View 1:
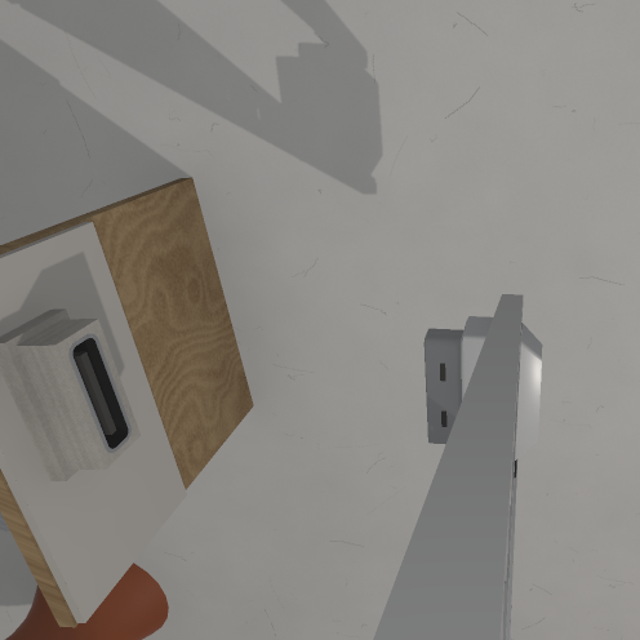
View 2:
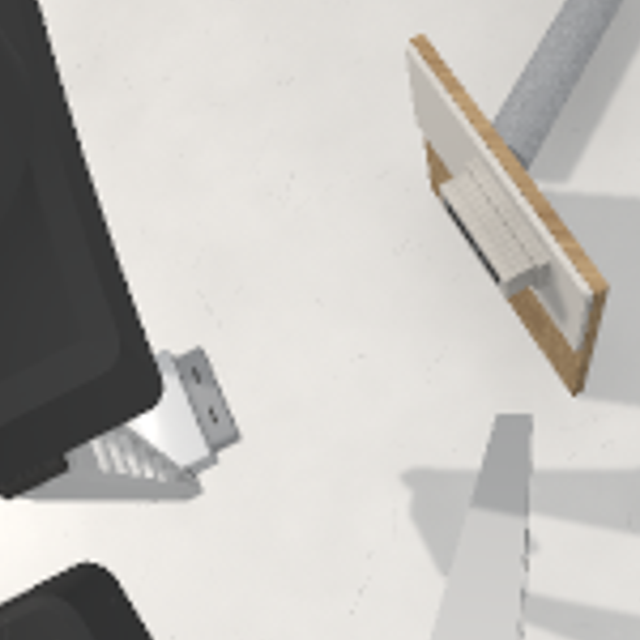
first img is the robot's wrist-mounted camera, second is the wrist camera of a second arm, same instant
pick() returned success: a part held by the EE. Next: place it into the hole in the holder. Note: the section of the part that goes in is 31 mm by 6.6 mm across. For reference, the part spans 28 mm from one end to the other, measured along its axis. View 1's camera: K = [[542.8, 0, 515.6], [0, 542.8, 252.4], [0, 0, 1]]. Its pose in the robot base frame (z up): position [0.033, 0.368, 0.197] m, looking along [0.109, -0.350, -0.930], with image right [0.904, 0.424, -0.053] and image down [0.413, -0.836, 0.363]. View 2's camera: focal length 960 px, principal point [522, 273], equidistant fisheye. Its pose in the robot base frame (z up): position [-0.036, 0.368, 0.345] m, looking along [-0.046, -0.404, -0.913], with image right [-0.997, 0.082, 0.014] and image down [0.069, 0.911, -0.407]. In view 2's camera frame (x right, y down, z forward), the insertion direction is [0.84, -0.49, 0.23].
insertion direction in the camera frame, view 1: [-1.00, 0.03, 0.07]
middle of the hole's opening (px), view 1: [102, 394]
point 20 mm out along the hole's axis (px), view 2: [415, 274]
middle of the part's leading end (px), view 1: [428, 387]
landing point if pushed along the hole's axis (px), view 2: [476, 246]
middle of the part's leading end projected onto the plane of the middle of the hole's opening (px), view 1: [95, 390]
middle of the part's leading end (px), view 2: [220, 392]

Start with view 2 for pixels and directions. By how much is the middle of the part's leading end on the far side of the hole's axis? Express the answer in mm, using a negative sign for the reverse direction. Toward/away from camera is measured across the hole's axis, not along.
-2

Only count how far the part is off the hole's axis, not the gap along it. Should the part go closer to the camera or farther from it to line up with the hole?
Farther
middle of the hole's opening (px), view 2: [472, 242]

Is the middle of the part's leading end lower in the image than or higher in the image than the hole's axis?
lower

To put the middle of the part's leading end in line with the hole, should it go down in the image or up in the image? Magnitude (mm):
up, 2 mm

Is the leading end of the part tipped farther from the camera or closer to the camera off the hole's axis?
closer

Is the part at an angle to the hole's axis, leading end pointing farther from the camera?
no
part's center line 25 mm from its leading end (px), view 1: [529, 392]
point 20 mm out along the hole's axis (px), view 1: [174, 393]
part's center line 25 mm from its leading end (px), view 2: [146, 428]
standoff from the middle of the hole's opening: 88 mm

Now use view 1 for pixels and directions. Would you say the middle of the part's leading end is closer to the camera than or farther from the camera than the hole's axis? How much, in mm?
closer, 2 mm

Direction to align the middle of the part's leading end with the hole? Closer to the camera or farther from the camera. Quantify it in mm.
farther, 2 mm
